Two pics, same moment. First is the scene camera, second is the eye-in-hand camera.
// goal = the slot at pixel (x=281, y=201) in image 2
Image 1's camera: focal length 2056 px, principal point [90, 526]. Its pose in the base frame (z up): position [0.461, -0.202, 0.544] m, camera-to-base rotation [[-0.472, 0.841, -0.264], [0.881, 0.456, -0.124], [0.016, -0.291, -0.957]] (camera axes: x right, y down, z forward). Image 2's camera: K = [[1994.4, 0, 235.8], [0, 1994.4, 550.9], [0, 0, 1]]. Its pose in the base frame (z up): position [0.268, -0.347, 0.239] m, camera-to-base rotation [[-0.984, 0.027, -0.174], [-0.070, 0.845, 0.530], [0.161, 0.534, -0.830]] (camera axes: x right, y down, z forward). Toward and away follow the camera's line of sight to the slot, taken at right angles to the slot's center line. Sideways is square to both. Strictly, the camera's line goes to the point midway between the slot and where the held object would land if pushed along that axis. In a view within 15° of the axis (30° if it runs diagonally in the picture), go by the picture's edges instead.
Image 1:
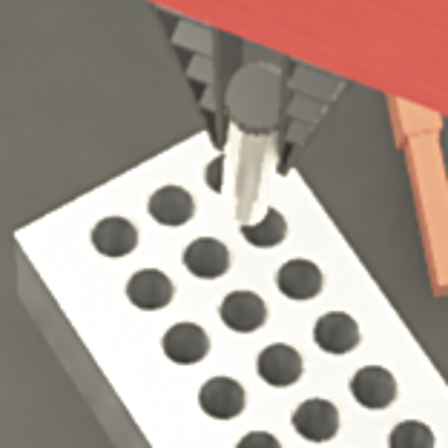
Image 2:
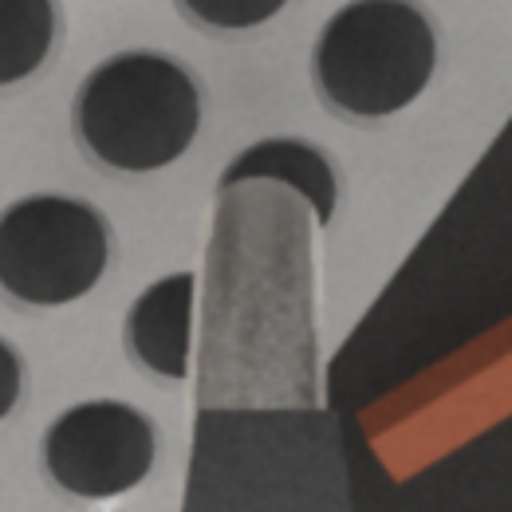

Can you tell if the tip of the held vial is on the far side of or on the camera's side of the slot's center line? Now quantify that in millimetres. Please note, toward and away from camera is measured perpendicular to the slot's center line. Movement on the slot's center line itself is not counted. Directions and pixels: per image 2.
6.8 mm to the camera's side

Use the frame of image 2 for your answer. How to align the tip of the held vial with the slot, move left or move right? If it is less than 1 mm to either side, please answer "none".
Right

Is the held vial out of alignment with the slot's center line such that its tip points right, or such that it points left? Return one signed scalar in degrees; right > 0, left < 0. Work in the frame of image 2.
+10
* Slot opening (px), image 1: [264, 224]
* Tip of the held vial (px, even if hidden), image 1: [244, 204]
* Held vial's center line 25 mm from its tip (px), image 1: [248, 176]
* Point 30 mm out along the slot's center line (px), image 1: [275, 173]
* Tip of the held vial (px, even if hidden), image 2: [259, 229]
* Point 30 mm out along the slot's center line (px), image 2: [338, 324]
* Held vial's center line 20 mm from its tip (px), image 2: [257, 325]
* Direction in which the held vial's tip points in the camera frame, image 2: [0.02, -0.56, 0.83]
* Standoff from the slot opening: 18.4 mm
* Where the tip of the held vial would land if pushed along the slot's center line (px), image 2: [229, 160]
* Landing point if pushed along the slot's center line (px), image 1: [238, 234]
